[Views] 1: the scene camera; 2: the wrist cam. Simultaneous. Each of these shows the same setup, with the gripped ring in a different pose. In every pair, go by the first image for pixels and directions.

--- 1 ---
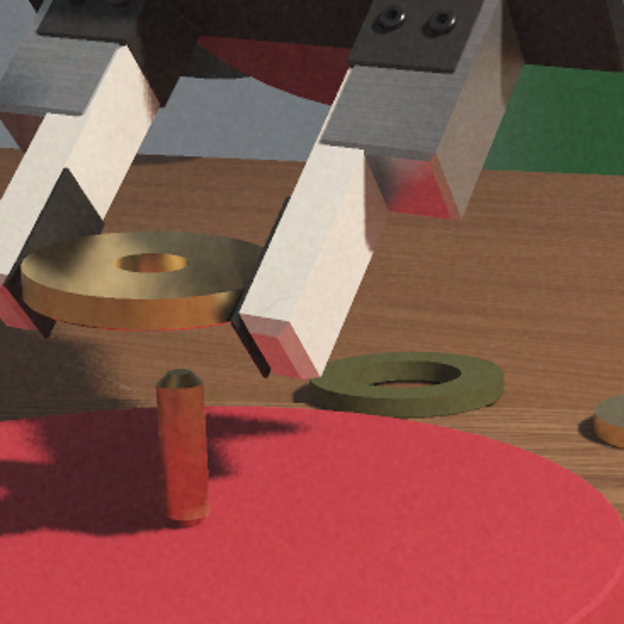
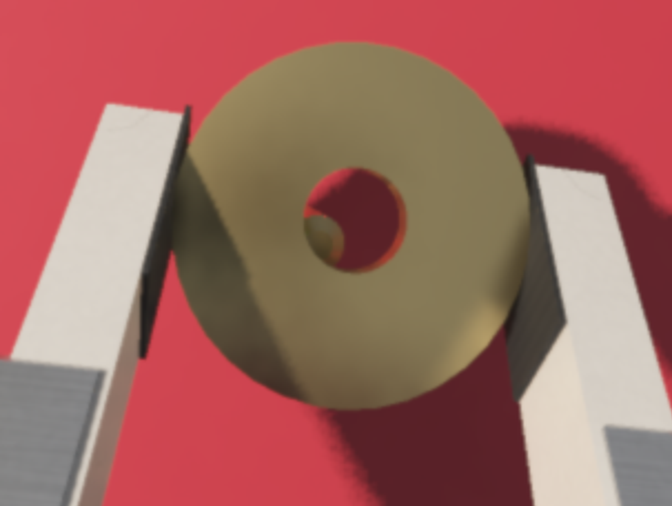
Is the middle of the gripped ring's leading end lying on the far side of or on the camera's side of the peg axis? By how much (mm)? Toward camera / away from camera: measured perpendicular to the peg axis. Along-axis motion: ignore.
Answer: camera's side, 3.3 mm
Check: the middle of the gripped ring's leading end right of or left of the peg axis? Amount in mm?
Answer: left, 3.4 mm
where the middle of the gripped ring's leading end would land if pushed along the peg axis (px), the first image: (156, 378)
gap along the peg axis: 12.7 mm

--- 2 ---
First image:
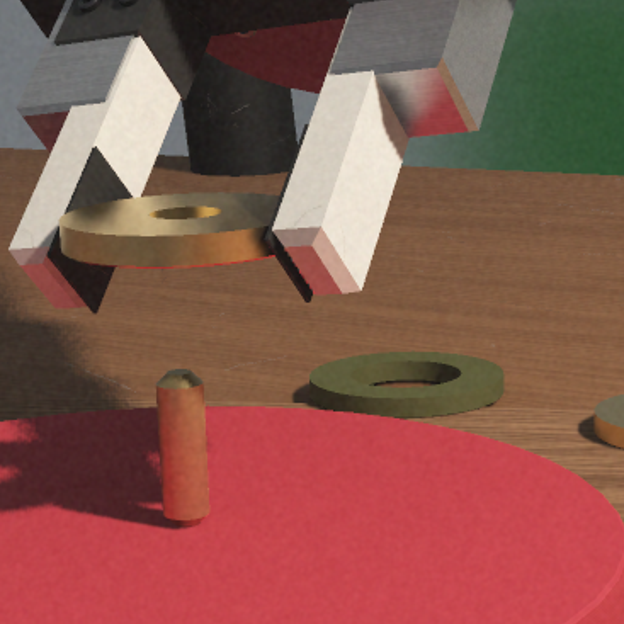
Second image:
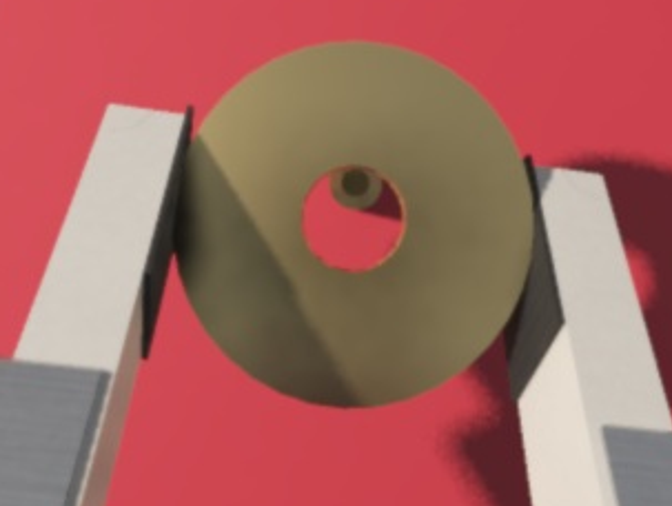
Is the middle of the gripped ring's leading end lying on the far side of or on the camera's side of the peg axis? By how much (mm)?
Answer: far side, 3.8 mm
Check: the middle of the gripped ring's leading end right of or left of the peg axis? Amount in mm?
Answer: right, 2.2 mm
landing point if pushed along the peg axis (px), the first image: (193, 365)
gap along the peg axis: 18.6 mm
